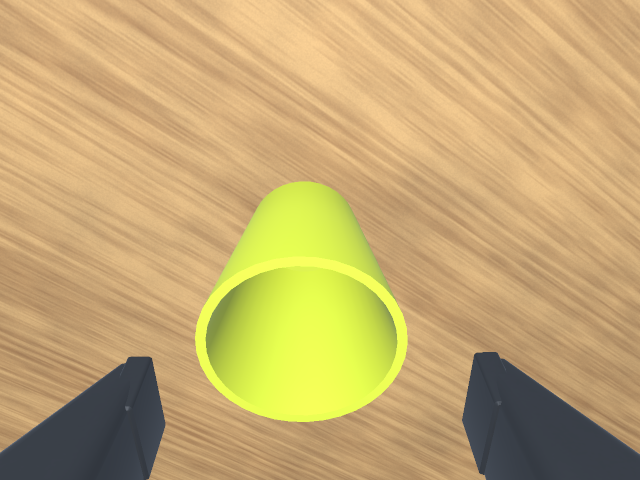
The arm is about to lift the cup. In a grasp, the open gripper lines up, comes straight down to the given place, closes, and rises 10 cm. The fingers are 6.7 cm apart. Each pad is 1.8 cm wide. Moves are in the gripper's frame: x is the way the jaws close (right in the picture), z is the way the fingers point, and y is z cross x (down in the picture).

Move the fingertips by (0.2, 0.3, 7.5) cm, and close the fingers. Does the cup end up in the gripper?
No.
